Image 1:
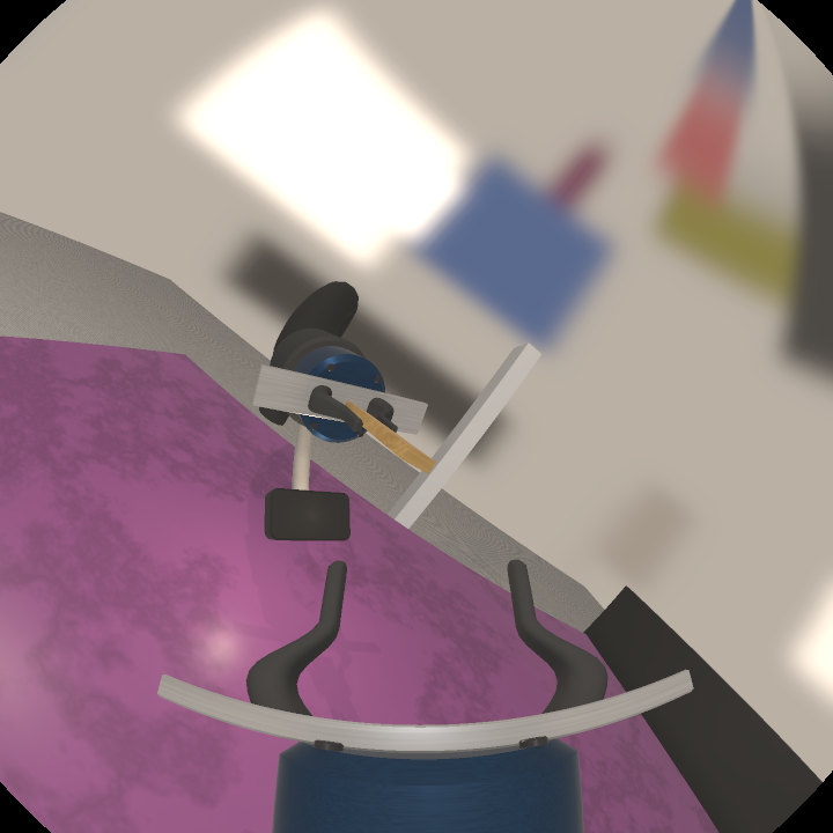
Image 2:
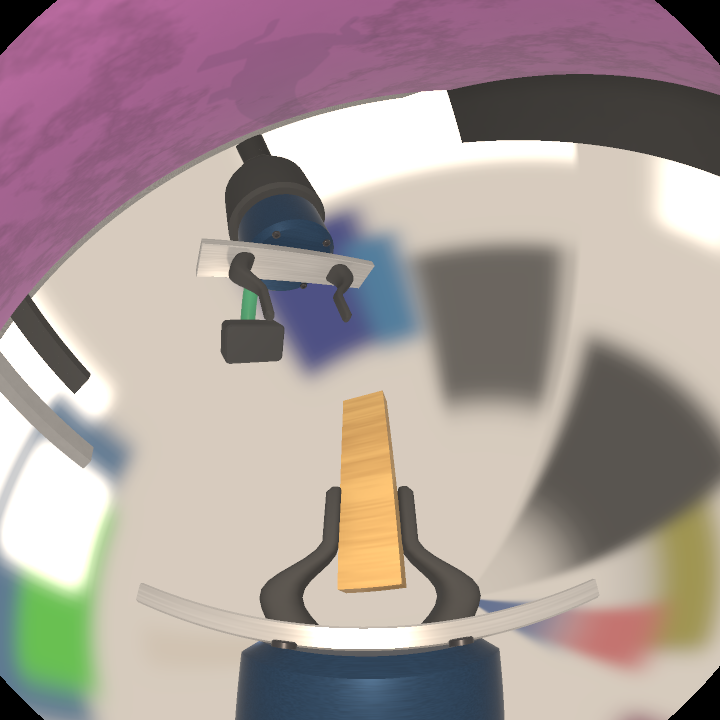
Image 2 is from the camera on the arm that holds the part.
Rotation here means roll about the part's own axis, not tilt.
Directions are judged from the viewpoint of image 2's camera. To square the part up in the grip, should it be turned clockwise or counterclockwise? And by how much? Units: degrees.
Clockwise, 18°
